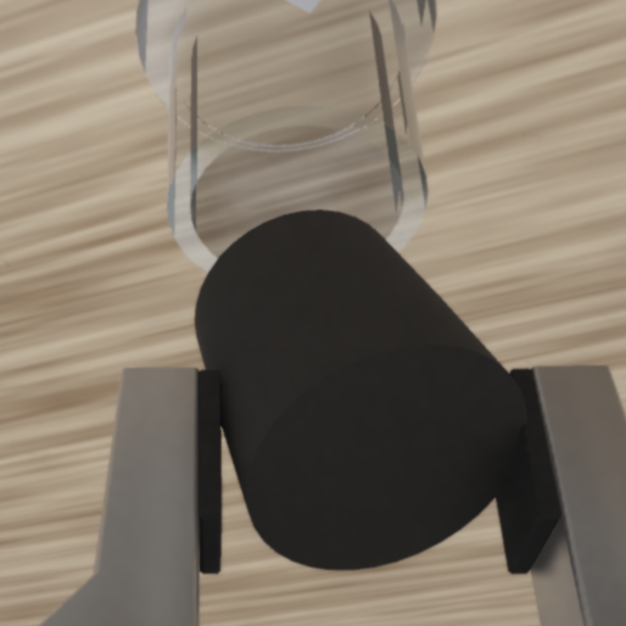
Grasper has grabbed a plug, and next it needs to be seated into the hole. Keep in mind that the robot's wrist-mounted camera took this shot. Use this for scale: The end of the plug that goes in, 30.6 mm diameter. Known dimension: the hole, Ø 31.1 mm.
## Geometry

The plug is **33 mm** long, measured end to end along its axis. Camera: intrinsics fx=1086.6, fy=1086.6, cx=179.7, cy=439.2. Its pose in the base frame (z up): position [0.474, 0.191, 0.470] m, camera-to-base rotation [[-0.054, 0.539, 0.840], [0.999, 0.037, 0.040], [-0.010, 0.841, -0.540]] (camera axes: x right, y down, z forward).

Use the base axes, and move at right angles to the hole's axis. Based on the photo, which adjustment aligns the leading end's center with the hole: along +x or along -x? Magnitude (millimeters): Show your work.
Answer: Move right ≈ 0.7 mm, along [-0.19, 0.98, 0.00]
Move farther from the camera ≈ 4.7 mm, along [0.98, 0.19, 0.00]
x: 0.7 × -0.19 + 4.7 × 0.98 = 4.5 mm
Answer: +x, 4.5 mm

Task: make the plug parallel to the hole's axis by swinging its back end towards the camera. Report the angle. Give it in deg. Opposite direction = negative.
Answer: -15

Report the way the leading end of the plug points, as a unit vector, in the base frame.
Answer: [0.30, -0.22, -0.93]

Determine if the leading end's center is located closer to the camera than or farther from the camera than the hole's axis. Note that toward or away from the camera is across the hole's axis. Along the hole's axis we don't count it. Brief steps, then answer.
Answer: Leading end at [297, 305], hole at [296, 208]
Gap along the axis ≈ 22.2 mm
Pushed straight in, it lands at [289, 185]
Its miss has a component of 23.5 px closer to the camera
Scale that way ≈ 5.0 px/mm
Offset = 23.5 / 5.0 = 4.7 mm
Answer: Closer

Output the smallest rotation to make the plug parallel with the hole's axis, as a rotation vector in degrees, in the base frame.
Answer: [13, 17, 0]

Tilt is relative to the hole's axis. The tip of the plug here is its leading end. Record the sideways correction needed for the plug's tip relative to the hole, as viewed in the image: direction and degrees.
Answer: Right, 16°

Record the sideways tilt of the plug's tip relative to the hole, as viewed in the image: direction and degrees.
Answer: Left, 16°
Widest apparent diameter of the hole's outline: 213 px
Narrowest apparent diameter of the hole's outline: 151 px
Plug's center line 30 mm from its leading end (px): [379, 450]
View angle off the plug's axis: 38°
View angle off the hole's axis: 46°
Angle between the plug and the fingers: 22°
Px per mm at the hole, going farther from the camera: 4.9
